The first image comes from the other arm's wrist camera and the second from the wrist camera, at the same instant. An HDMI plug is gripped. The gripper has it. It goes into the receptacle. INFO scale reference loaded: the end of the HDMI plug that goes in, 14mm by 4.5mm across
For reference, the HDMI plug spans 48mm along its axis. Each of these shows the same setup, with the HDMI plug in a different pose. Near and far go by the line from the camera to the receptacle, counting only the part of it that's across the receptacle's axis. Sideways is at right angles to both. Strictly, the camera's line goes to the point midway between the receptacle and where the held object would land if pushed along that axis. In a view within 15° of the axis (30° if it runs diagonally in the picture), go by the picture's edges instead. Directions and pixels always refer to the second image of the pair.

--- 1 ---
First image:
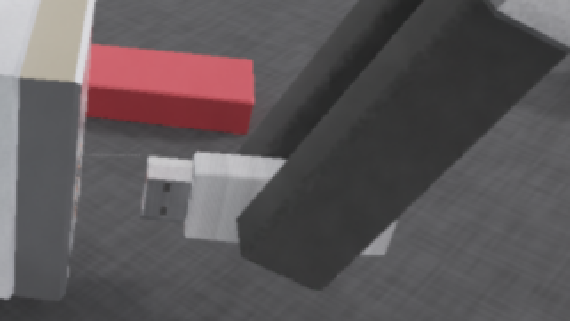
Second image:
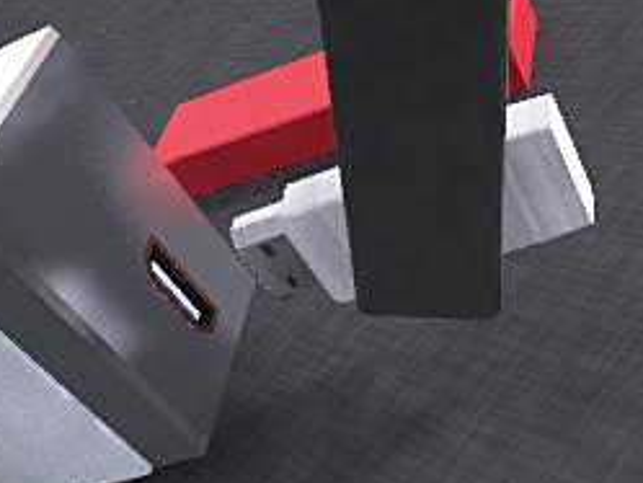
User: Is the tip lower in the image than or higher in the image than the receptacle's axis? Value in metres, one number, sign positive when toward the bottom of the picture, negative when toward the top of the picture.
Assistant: 0.0000
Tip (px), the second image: (258, 264)
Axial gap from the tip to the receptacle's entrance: 0.0136 m

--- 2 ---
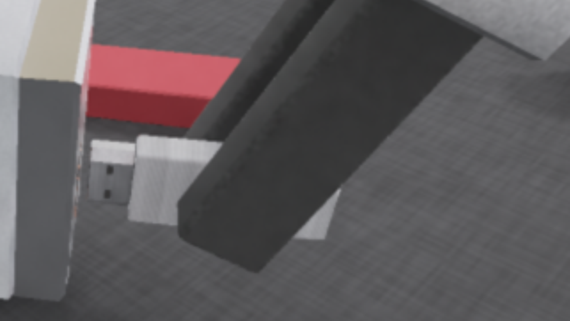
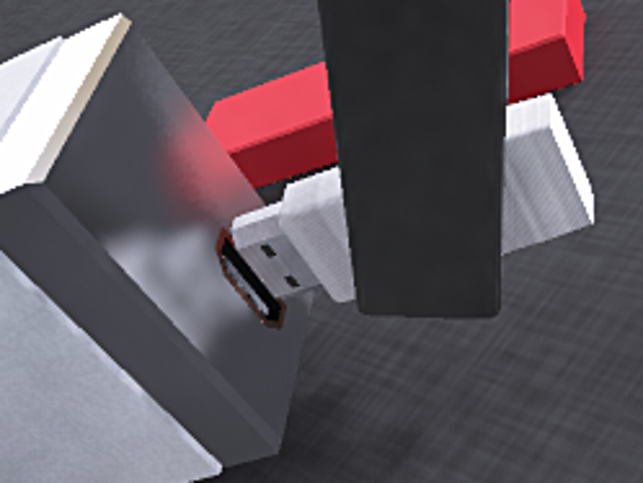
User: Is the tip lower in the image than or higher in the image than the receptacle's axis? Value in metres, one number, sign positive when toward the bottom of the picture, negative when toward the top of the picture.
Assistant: -0.0024
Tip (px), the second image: (258, 264)
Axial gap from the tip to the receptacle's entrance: 0.0021 m

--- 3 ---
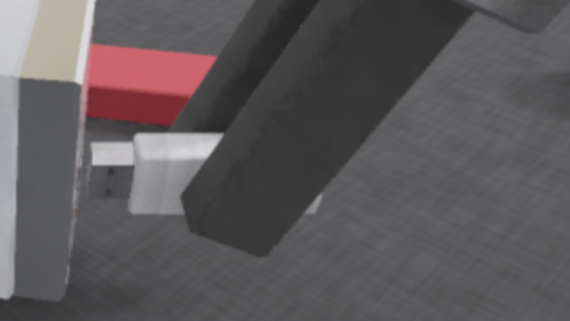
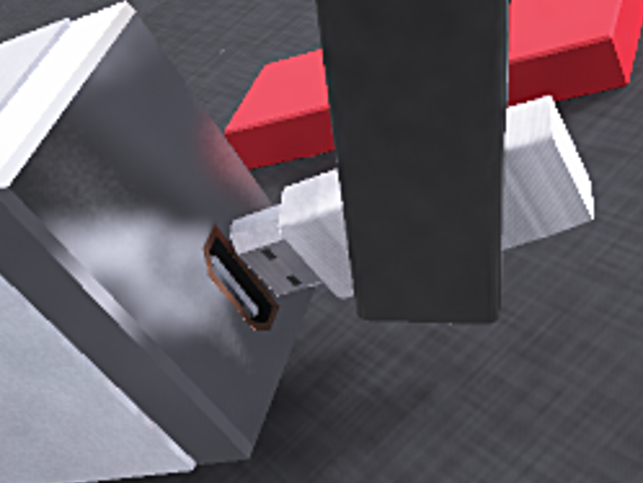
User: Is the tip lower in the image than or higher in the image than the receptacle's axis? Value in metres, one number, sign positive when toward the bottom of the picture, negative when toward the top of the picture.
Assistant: -0.0024
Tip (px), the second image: (258, 264)
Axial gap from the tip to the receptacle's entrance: 0.0021 m

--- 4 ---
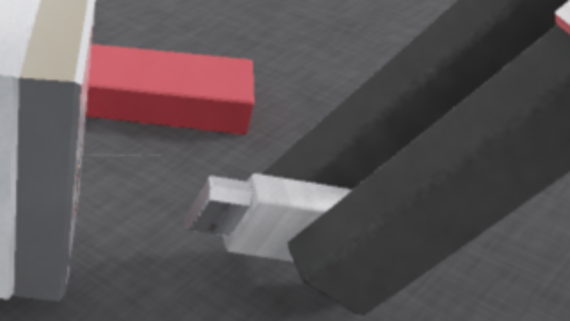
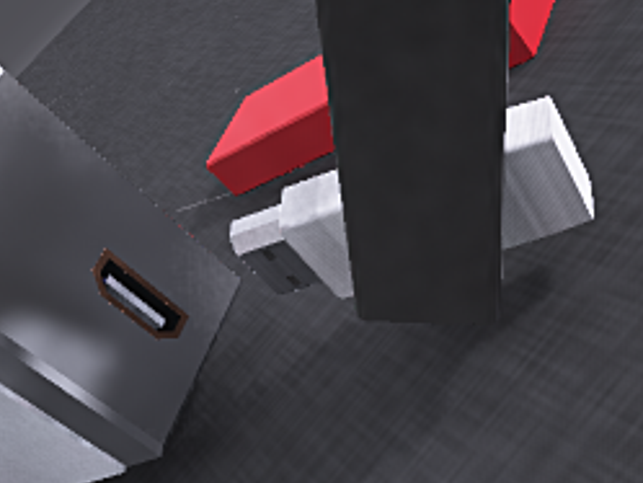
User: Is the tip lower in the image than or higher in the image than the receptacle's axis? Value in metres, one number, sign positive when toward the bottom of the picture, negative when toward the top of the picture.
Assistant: 0.0024
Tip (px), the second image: (258, 264)
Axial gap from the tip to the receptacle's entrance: 0.0248 m

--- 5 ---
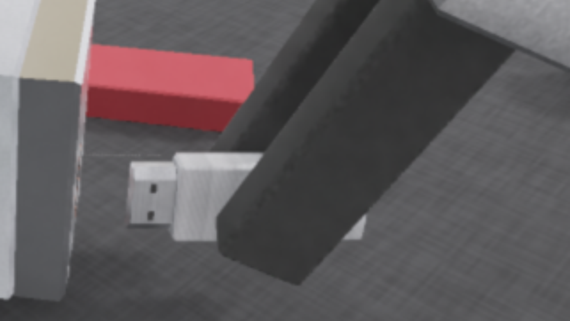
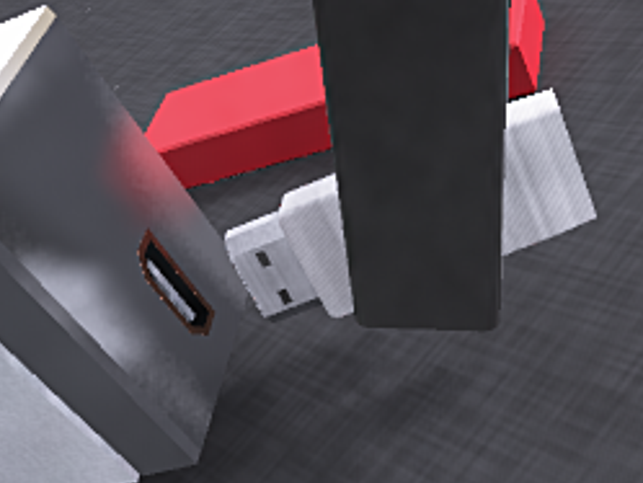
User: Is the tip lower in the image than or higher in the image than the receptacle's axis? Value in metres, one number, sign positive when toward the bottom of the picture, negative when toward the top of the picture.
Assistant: 0.0017
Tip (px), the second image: (249, 281)
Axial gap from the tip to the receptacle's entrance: 0.0109 m
